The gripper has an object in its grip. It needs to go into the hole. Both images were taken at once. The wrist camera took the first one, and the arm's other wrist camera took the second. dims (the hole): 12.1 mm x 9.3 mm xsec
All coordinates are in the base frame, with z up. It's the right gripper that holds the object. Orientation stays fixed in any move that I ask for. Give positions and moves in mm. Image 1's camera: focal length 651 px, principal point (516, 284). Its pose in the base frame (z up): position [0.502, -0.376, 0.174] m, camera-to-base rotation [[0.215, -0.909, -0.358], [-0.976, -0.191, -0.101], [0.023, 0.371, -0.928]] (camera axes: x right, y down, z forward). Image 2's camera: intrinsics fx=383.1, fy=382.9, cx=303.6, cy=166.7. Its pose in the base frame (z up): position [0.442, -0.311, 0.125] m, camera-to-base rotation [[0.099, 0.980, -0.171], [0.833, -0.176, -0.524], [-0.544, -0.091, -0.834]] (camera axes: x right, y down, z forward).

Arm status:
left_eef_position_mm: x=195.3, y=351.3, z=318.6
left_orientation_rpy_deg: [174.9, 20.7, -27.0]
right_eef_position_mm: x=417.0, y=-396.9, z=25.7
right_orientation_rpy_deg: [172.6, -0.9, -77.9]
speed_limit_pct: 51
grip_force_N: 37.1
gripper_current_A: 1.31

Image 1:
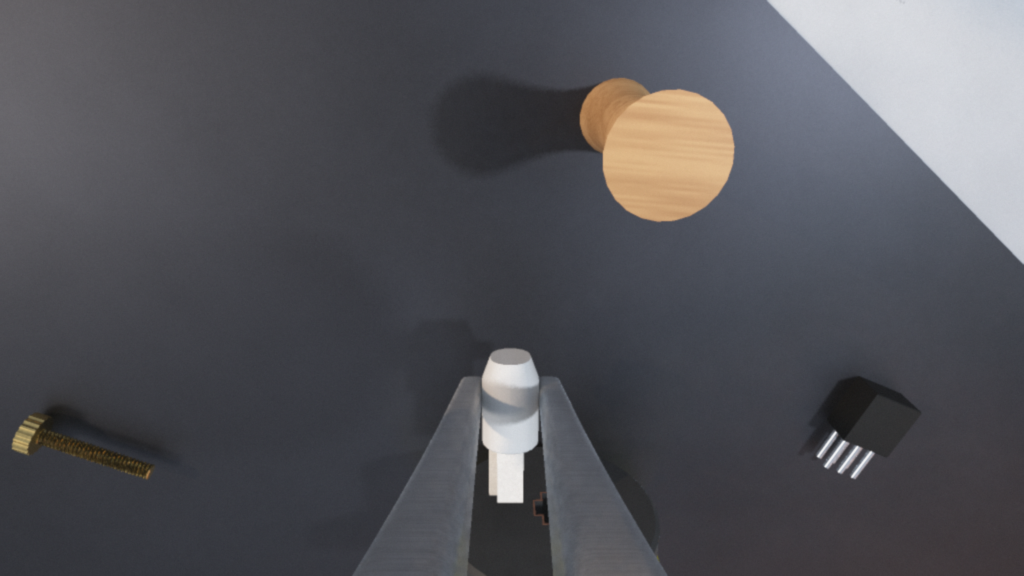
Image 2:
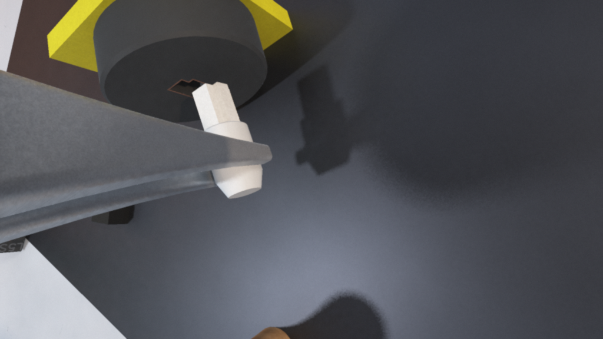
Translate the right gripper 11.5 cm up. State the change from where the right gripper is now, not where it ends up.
x=0.0, y=0.0, z=115.0

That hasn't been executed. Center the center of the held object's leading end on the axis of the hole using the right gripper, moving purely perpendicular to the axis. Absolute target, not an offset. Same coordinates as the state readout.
x=419.6, y=-409.3, z=23.1

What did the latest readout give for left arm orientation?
[174.9, 20.7, -27.0]
